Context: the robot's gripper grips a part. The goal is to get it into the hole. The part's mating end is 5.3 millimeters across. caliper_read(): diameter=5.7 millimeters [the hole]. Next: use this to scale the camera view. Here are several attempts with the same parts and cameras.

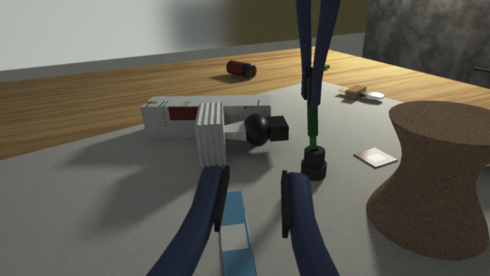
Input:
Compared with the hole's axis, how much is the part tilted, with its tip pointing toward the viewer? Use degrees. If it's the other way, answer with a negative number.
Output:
1

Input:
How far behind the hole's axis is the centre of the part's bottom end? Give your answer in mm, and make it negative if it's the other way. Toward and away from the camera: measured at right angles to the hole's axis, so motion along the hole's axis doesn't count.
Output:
0.2

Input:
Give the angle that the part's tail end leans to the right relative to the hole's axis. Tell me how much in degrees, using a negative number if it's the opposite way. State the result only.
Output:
-4
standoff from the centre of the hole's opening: 1.5 mm

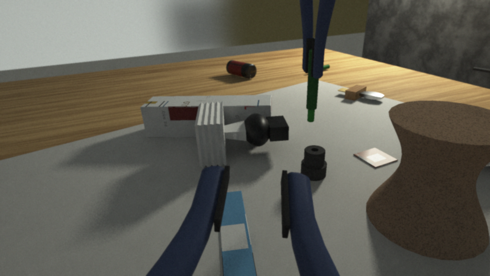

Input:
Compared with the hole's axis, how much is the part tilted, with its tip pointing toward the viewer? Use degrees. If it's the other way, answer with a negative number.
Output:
-7

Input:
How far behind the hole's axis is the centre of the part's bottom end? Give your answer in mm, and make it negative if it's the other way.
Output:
8.0

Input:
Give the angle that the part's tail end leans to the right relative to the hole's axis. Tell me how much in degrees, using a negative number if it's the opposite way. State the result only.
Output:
0
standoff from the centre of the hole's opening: 20.9 mm

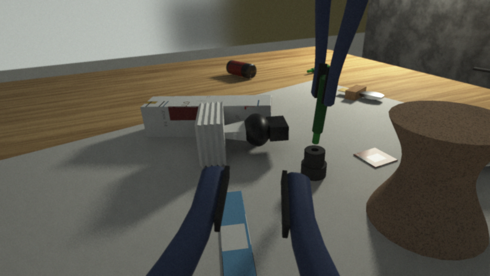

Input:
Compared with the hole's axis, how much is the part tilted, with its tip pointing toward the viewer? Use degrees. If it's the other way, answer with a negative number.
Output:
-12

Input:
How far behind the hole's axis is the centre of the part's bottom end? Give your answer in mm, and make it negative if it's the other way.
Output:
-1.8

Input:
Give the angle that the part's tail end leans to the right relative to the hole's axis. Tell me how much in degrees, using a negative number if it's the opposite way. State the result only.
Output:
4
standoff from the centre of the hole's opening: 7.3 mm

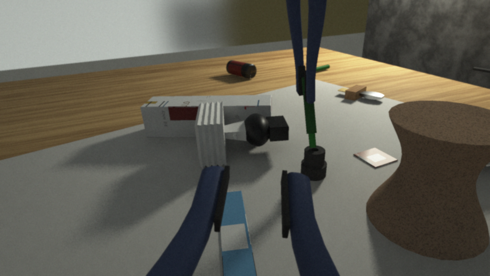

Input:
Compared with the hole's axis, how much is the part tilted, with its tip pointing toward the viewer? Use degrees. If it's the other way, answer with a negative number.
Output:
22

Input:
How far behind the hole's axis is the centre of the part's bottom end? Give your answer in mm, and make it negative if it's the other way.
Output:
0.7

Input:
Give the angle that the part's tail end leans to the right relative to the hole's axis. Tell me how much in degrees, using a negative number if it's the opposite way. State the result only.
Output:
-9
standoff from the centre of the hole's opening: 1.5 mm
